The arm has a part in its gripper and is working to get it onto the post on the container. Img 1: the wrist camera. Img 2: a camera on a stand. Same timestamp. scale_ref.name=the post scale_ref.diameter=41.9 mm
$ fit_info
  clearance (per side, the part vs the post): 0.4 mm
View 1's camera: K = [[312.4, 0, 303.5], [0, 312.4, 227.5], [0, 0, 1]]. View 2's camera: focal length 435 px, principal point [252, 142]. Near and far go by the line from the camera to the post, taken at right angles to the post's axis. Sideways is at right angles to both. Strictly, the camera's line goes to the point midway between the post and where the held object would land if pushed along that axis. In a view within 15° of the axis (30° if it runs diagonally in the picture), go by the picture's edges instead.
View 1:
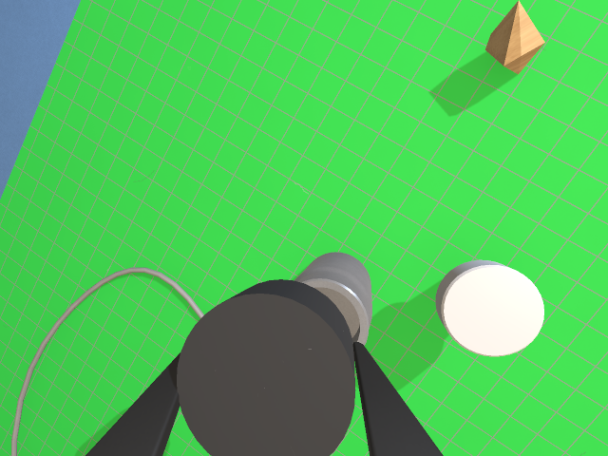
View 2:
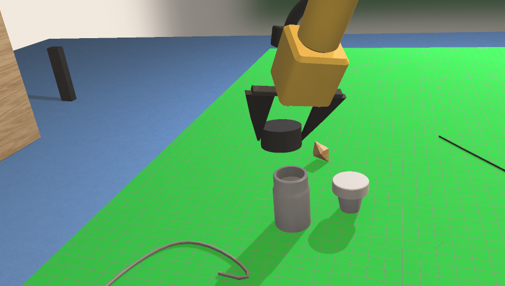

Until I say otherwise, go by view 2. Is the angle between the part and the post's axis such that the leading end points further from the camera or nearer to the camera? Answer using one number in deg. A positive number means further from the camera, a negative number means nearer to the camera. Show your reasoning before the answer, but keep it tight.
If it were straight, the part would be seen about 64° from end-on
It's seen about 69° from end-on
Its rear end leans 69 - 64 = 5° further from the camera, so its leading end points nearer to the camera
=> -5

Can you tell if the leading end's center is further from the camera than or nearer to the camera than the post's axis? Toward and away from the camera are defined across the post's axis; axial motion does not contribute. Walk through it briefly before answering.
View 2: leading end at [281, 145], post at [290, 173]
View 1: leading end at [282, 349], post at [321, 324]
Let g be the gap along the axis, d the offset away from view 2's camera, and s the offset to the right in view 2
s ≈ -8.9 mm
In view 2 it looks 33.3 mm out along the axis: 0.87 g + 0.5 d = 33.3
In view 1 it looks 12.6 mm out along the axis: 0.39 g - 0.92 d - 0.06 s = 12.6
Solving: g = 36.8 mm, d = 2.5 mm
=> further

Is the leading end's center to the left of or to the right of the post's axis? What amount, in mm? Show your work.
Leading end at [281, 145], post at [290, 173]
Gap along the axis ≈ 37.0 mm
Pushed straight on, it lands at [282, 173]
Its miss has a component of 7.4 px to the left
Scale that way ≈ 0.83 px/mm
Offset = 7.4 / 0.83 = 8.9 mm
=> left, 8.9 mm
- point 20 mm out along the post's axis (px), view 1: [313, 344]
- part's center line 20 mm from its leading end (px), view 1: [267, 377]
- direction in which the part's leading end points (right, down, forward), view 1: [0.14, 0.01, 0.99]
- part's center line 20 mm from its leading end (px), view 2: [280, 129]
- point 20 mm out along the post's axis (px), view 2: [289, 158]
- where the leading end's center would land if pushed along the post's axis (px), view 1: [304, 313]
